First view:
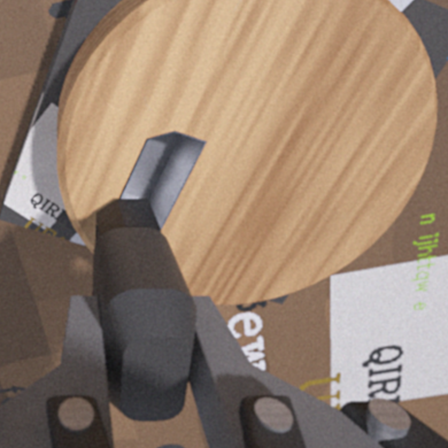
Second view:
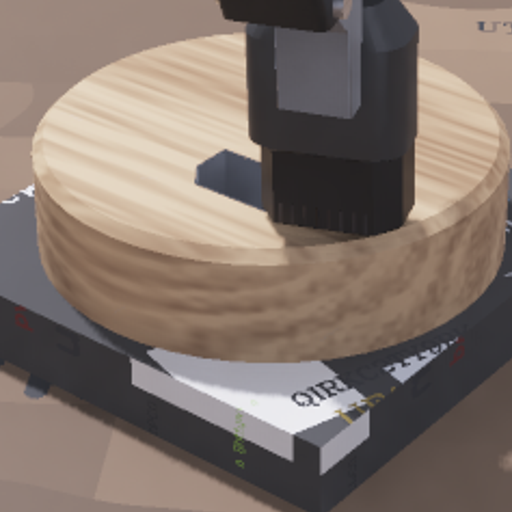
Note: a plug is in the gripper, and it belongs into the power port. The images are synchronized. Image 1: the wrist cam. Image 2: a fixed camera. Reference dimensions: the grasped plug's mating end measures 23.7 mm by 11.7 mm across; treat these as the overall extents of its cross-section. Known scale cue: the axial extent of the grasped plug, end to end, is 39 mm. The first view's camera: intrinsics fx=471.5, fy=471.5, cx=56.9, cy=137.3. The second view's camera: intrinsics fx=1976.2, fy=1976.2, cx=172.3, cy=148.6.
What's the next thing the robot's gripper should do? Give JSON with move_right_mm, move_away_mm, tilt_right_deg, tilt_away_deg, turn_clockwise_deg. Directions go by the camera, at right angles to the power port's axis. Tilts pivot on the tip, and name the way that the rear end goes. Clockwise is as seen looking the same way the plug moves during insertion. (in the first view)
{"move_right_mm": 12.3, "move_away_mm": -12.5, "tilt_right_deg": -2, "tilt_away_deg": 1, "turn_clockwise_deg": 20}
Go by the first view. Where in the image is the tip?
(119, 242)
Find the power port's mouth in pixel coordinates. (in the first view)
(157, 180)
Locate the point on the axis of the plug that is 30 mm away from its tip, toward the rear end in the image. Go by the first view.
(144, 338)
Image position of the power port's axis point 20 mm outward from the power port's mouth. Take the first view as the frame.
(178, 229)
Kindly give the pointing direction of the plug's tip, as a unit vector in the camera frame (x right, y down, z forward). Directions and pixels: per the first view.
[-0.02, -0.36, 0.93]
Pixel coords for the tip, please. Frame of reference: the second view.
(333, 213)
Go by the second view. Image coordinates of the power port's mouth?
(257, 184)
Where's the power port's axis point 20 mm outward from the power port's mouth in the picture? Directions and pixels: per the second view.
(256, 78)
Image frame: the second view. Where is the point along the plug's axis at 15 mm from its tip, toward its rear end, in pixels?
(332, 130)
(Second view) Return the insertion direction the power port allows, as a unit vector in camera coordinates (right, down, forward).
[0.03, 0.88, 0.48]
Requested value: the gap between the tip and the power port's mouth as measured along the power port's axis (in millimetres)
1.7 mm
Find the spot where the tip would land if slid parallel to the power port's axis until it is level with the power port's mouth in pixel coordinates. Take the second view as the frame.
(333, 222)
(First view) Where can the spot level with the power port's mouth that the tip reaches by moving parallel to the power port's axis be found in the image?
(118, 238)
